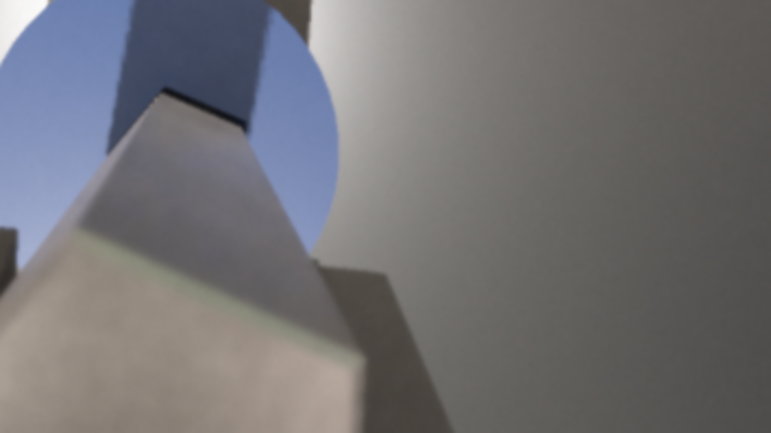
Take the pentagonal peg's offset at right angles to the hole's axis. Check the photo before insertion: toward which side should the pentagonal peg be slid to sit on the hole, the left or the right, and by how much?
The right, 0.8 mm
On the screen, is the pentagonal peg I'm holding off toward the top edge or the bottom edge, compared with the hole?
bottom
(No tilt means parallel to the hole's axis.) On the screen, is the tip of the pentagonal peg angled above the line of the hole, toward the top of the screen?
No
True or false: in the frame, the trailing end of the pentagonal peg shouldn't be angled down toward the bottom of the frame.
False
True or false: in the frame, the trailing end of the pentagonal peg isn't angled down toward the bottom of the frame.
True
